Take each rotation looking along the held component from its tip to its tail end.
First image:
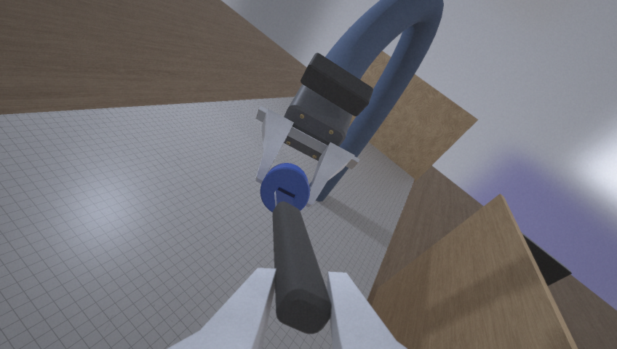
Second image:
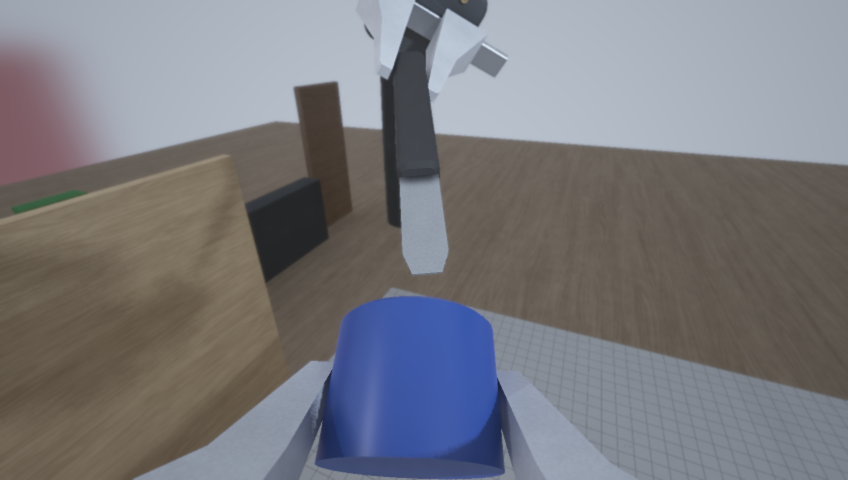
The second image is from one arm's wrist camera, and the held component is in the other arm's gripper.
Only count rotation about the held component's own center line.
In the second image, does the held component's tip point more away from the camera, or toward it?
toward
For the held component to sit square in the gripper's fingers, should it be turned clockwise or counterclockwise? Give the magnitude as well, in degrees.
clockwise, 29.4 degrees
